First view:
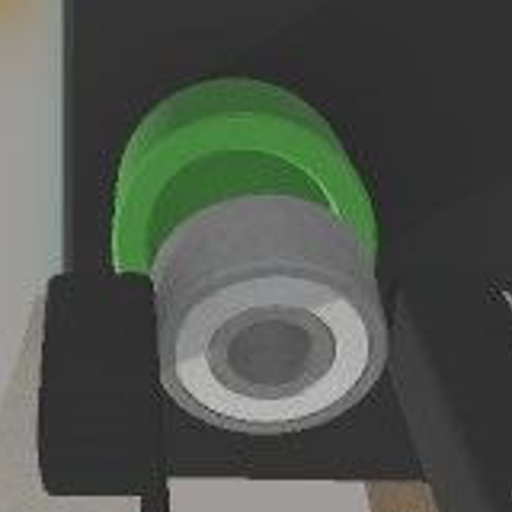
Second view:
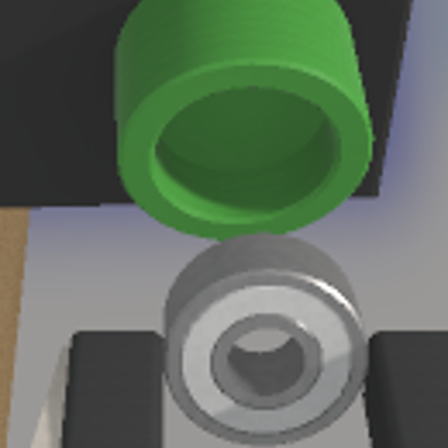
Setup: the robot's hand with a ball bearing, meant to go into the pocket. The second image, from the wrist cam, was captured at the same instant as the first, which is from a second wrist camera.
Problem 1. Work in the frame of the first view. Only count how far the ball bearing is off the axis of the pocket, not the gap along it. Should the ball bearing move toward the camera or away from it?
away
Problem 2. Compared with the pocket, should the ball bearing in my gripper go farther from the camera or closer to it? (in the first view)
It should go farther from the camera.
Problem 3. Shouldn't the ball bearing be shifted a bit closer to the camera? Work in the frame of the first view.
No
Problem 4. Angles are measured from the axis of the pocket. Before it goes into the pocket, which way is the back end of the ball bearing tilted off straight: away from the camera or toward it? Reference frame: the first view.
The back end is tilted 22.4° away from the camera.
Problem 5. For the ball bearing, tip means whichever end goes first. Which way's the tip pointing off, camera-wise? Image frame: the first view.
Toward the camera.
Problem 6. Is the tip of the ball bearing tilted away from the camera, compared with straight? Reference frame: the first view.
No
